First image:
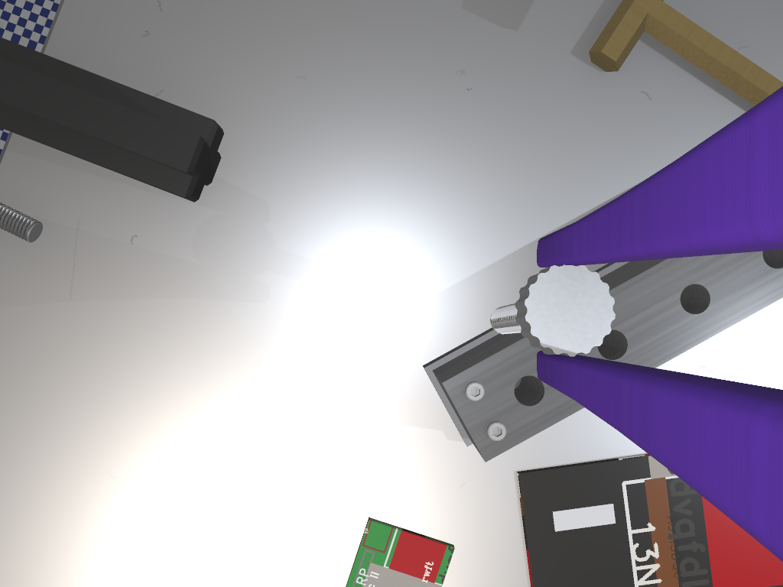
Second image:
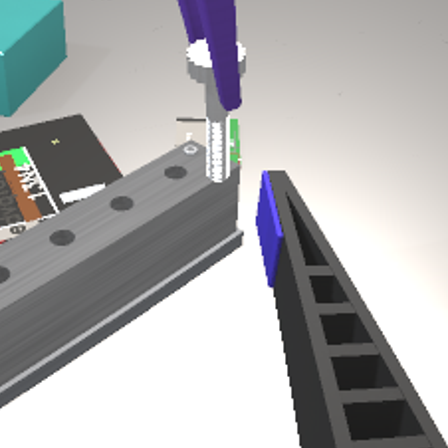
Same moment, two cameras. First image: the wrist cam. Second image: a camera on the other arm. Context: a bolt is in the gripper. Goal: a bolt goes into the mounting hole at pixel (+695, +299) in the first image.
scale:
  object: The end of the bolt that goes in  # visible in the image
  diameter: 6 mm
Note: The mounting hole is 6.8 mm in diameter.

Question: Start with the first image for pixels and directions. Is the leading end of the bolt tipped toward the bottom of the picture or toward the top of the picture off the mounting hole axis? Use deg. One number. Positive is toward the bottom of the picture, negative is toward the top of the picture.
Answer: +5
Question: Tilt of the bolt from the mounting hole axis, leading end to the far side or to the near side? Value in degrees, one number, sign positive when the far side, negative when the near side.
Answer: -4
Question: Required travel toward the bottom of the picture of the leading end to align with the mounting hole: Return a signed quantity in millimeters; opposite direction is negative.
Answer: -7.4
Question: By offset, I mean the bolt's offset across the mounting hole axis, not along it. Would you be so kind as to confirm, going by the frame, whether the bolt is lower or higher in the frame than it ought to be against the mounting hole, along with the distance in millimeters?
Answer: Lower, 7.4 mm
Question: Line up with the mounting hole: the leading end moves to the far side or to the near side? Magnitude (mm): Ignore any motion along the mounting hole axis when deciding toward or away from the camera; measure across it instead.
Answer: far side, 44.2 mm
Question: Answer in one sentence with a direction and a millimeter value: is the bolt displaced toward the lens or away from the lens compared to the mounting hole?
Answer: It is displaced 44.2 mm toward the lens.
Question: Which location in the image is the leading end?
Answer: (503,320)
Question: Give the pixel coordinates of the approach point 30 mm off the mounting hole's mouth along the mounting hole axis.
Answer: (773,300)
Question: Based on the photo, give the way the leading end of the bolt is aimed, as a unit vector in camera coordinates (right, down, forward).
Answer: [-0.10, 0.07, 0.99]
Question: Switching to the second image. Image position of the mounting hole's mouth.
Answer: (62,237)
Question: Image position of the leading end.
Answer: (218,175)
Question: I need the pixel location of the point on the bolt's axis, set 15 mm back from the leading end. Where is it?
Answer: (217,131)
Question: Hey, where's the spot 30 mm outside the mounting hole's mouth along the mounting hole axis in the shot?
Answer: (52,141)
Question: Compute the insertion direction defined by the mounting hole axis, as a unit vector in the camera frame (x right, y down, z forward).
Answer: [0.02, 0.83, 0.55]
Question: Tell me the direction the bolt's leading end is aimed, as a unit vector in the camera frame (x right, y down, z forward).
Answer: [0.07, 0.78, 0.63]
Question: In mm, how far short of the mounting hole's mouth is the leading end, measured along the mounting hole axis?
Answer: 8.1 mm
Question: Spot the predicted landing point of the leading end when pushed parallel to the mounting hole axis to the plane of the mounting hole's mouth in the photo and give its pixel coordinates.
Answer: (217,199)
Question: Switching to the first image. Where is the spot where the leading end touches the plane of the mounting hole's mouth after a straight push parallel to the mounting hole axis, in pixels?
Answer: (496,318)
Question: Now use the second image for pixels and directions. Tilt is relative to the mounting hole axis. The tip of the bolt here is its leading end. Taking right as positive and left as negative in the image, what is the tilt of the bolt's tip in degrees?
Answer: 3°
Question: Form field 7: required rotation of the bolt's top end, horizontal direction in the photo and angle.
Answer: Right, 3°
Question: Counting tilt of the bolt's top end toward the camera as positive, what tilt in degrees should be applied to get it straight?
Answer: -5°
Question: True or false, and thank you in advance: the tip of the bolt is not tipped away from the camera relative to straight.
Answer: False
